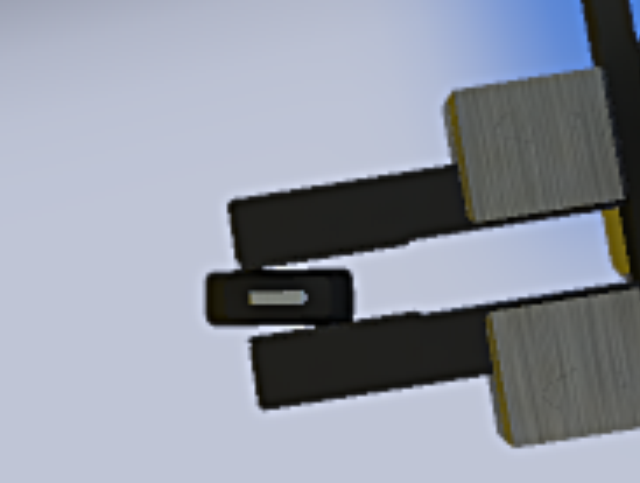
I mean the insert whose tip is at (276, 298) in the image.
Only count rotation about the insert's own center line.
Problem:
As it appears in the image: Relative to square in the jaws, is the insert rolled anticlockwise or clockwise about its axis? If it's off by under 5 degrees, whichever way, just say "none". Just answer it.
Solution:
clockwise
